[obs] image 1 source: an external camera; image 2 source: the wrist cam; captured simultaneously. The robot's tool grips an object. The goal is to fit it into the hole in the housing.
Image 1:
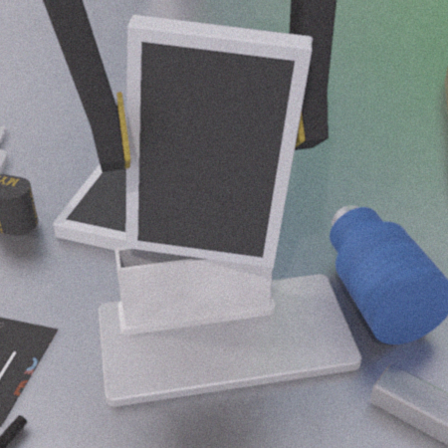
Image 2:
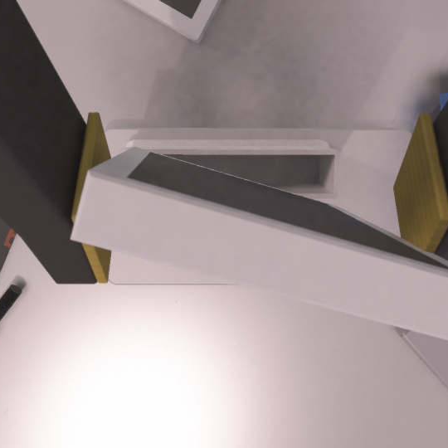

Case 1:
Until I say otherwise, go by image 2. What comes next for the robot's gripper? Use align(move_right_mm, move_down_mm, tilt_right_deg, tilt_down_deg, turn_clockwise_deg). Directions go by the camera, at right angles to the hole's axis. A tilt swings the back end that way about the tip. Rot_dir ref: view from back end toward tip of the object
align(-2.1, -5.1, -6, 0, -17)
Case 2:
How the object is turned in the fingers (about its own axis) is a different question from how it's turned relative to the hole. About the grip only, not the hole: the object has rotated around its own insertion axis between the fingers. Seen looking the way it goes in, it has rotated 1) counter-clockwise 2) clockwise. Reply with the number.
2
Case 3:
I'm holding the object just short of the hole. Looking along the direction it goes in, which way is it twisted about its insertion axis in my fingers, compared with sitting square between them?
Clockwise
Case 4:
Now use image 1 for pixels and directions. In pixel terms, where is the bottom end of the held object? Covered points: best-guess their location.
(200, 251)
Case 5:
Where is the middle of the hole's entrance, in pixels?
(193, 249)
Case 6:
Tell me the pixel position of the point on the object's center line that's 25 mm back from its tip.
(205, 202)
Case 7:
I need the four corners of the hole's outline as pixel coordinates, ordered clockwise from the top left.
(118, 250), (263, 231), (269, 248), (120, 268)
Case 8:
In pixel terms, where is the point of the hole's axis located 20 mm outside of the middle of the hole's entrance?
(192, 212)
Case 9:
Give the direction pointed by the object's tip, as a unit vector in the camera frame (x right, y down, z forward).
[-0.08, 0.77, 0.63]
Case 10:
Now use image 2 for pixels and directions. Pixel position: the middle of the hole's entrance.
(226, 174)
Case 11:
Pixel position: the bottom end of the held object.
(233, 192)
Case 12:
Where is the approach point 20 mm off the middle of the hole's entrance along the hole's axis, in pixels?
(225, 180)
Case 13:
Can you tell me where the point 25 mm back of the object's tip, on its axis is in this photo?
(243, 203)
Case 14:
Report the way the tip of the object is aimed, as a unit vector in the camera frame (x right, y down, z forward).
[-0.10, -0.19, 0.98]
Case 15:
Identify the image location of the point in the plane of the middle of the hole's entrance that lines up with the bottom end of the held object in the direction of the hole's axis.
(233, 191)
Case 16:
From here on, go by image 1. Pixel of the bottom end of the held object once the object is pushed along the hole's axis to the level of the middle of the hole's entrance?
(200, 256)
